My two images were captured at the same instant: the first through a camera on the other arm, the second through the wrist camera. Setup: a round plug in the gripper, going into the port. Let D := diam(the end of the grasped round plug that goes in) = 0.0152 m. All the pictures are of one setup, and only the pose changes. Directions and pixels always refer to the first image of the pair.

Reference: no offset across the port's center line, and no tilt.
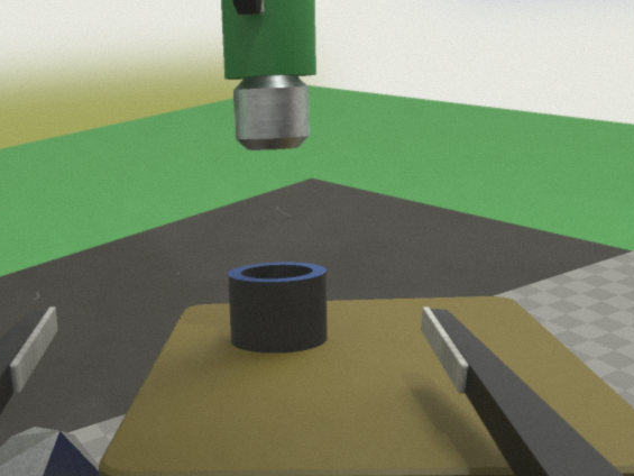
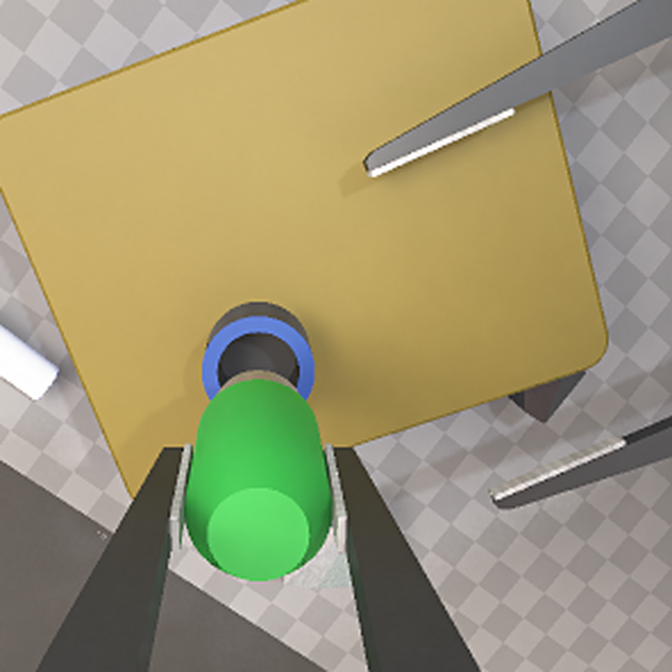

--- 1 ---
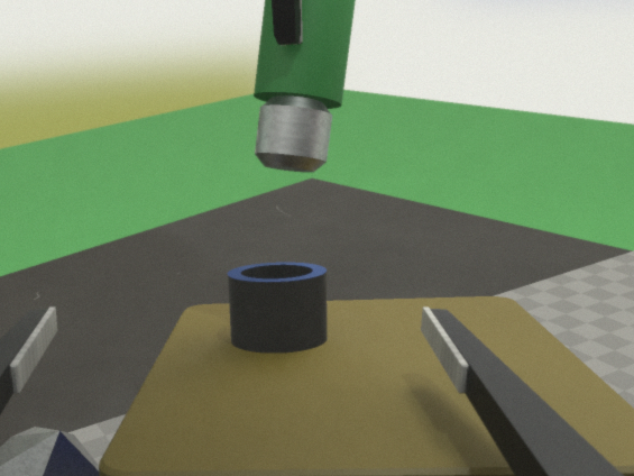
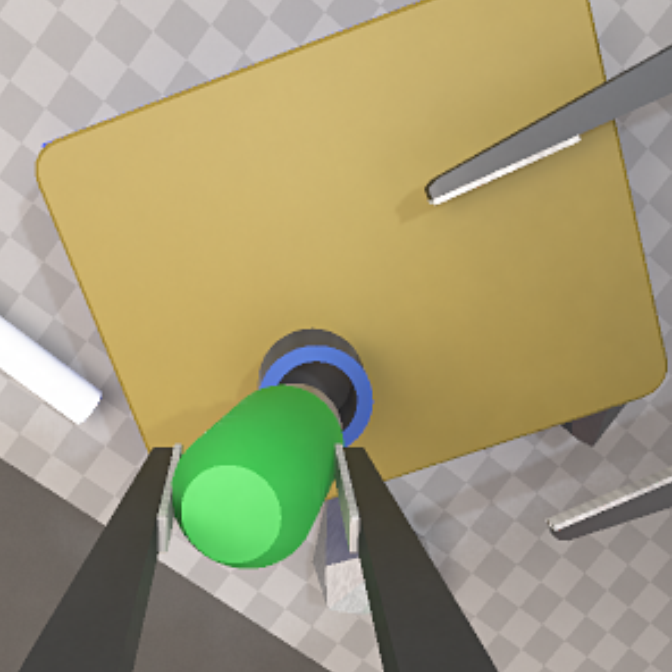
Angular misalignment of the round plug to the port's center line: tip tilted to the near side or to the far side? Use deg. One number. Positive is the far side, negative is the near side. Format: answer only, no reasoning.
-8
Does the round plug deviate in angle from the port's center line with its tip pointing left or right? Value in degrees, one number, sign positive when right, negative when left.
-9
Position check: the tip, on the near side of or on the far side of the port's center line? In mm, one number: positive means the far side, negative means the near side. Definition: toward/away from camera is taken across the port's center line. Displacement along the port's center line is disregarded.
3.2
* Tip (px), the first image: (289, 169)
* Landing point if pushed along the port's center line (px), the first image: (291, 268)

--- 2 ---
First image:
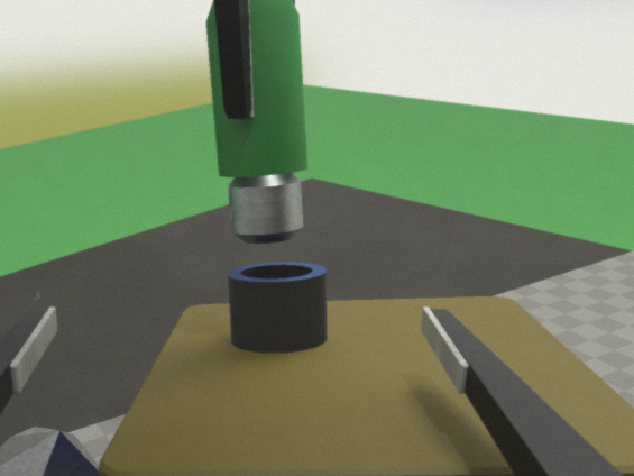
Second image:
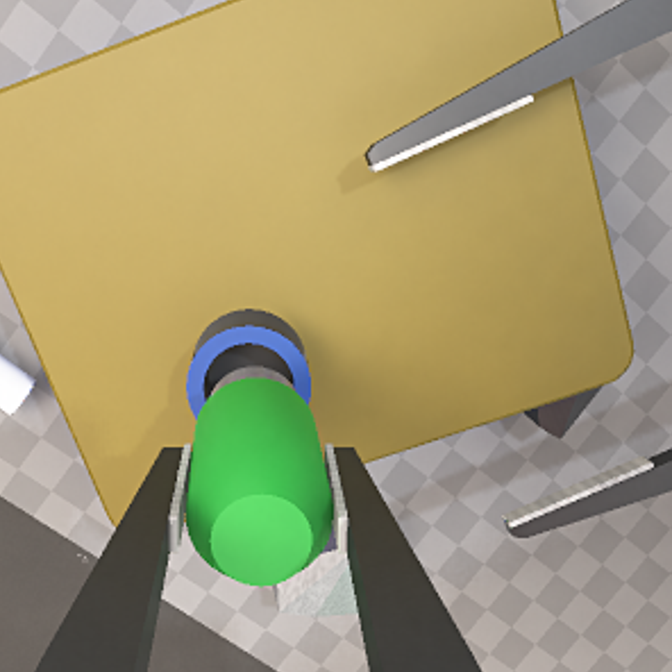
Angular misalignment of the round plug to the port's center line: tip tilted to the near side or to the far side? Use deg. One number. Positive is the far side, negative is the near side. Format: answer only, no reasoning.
0
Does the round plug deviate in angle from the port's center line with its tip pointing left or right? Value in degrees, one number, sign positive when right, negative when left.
2
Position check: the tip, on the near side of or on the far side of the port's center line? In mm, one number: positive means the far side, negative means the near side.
-0.3
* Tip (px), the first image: (267, 239)
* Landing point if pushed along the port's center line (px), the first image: (269, 272)

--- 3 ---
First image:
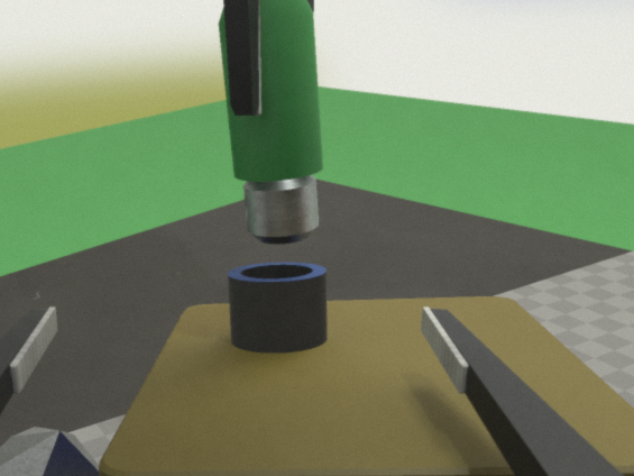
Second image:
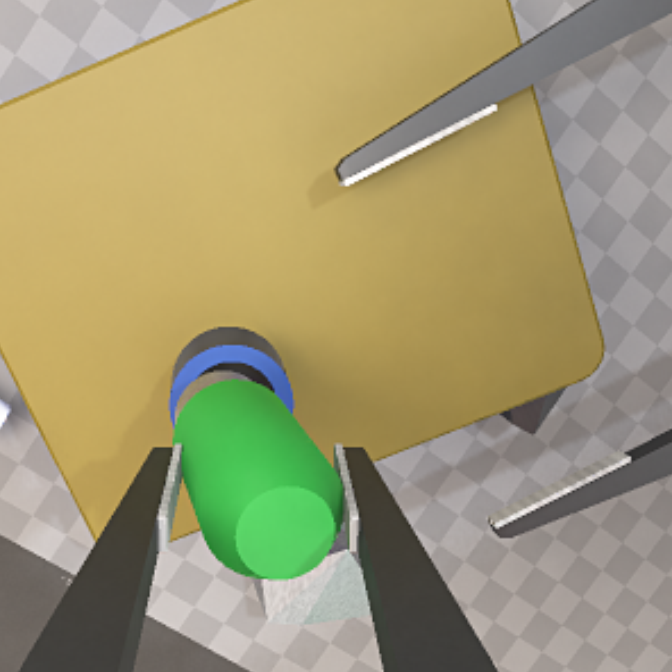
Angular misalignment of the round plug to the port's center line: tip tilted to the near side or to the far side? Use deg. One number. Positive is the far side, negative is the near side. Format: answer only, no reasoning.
7
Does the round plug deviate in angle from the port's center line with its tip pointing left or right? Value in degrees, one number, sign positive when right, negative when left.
3
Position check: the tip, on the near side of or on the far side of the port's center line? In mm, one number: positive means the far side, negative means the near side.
1.7
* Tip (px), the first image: (283, 237)
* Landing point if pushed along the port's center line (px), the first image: (284, 269)
